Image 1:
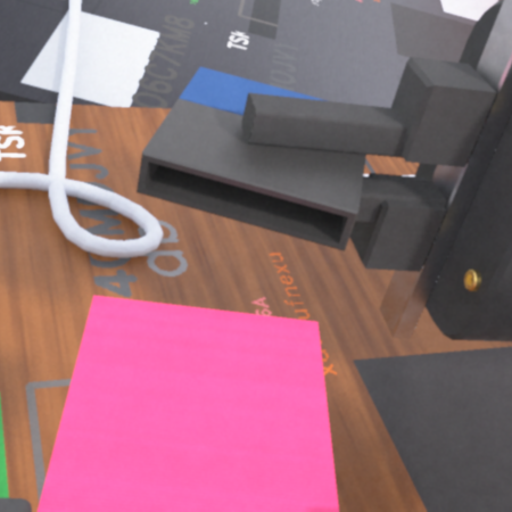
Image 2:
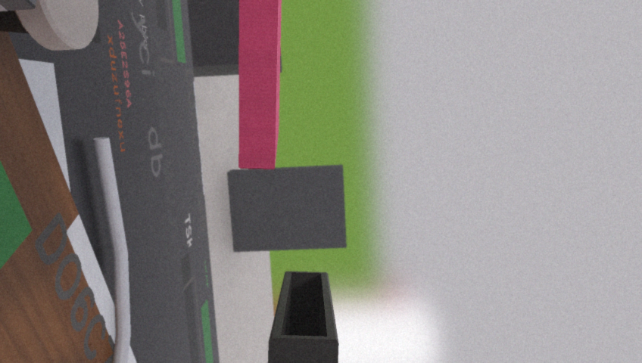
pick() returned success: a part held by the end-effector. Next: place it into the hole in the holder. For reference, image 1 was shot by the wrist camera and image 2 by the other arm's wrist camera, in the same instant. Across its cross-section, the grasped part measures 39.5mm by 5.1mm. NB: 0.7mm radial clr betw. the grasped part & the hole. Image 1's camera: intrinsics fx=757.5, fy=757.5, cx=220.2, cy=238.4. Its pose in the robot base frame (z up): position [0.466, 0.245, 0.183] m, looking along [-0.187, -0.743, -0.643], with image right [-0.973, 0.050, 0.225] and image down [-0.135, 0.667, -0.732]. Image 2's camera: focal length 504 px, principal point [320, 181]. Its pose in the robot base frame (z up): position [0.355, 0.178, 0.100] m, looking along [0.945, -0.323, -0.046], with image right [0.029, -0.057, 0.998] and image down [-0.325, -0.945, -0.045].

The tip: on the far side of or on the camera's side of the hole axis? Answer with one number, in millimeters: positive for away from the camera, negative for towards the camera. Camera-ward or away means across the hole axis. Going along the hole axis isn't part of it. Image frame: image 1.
+9

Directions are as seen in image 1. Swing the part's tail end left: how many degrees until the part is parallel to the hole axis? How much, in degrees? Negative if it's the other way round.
+11

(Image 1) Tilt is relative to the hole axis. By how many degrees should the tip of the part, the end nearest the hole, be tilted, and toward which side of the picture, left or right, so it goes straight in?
11° to the right

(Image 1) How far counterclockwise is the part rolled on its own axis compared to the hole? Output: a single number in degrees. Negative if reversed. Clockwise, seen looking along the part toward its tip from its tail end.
+3

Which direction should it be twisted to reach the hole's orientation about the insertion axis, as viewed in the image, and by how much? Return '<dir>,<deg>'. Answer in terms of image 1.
clockwise,3
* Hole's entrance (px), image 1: [243, 202]
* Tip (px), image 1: [204, 318]
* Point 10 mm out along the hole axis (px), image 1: [233, 229]
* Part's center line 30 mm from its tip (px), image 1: [195, 456]
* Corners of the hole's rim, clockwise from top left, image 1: [148, 161], [348, 217], [339, 243], [144, 189]
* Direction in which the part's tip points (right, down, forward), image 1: [0.03, -0.58, 0.82]
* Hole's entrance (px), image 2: [305, 297]
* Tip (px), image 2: [262, 146]
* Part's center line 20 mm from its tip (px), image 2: [264, 30]
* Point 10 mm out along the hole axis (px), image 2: [307, 242]
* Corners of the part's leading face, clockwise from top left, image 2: [255, 131], [278, 132], [274, 169], [238, 168]
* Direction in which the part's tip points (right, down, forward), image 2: [-0.04, 0.97, 0.23]
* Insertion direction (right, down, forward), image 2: [-0.04, 1.00, 0.04]
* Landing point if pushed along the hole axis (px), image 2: [257, 295]
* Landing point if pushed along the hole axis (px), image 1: [235, 237]

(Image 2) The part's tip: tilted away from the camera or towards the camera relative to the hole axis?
Away
